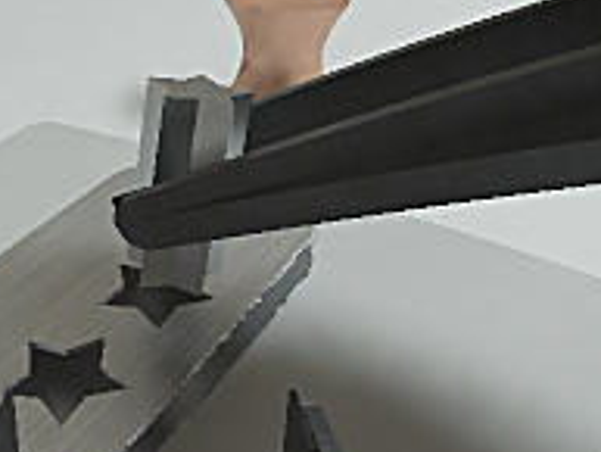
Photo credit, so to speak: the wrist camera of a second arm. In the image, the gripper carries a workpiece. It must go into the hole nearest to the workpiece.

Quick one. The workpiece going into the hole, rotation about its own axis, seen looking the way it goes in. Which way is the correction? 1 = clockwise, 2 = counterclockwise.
1
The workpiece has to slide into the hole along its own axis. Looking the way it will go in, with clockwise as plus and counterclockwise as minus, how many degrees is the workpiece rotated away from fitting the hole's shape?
-28°
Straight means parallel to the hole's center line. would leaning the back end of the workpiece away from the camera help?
no
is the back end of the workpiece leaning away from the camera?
yes
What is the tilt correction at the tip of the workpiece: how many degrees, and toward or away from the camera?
4° away from the camera
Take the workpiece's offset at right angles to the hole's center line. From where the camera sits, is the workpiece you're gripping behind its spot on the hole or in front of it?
In front
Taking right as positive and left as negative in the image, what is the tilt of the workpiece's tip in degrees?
-8°
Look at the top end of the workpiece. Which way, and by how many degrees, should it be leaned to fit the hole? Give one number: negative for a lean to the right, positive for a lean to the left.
+8°
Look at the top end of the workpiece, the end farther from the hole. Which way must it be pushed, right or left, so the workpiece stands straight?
Left
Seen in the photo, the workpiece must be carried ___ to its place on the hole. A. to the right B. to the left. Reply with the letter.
B
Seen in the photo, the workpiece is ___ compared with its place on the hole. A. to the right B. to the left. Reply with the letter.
A
